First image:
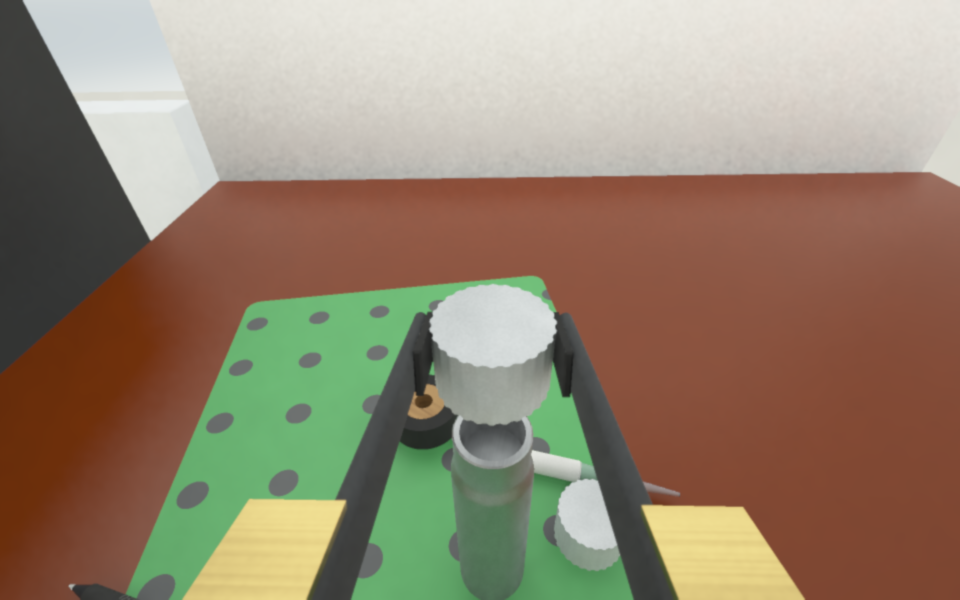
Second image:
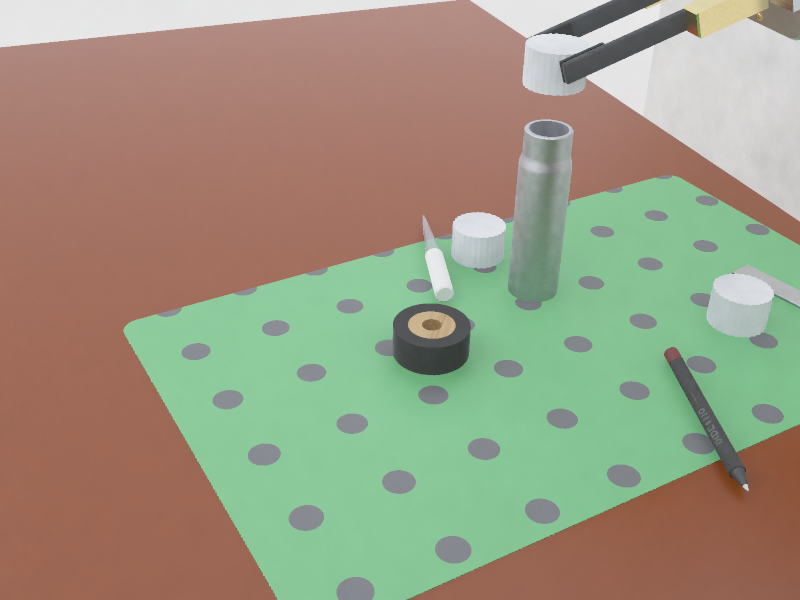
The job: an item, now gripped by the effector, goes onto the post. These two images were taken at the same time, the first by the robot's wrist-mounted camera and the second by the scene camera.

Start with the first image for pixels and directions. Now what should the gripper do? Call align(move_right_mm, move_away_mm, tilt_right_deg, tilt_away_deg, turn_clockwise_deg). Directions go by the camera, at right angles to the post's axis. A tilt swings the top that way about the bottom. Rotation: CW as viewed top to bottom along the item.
align(0.0, 0.0, 0, 0, 0)
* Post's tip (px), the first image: (492, 431)
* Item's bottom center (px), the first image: (492, 378)
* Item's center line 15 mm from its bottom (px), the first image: (492, 343)
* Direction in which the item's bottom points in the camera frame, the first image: [0.02, 0.79, 0.61]
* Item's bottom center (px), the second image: (553, 84)
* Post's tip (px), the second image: (549, 128)
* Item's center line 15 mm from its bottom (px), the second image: (556, 58)
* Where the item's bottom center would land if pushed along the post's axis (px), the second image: (549, 128)
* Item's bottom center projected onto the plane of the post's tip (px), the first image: (492, 431)
